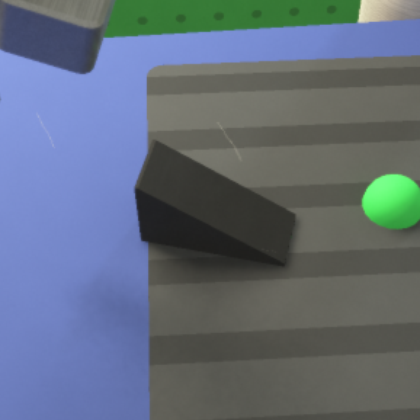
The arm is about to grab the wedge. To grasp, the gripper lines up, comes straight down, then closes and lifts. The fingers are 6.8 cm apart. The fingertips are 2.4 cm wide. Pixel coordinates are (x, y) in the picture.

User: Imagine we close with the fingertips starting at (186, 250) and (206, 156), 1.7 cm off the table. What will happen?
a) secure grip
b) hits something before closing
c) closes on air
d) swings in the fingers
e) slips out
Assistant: a
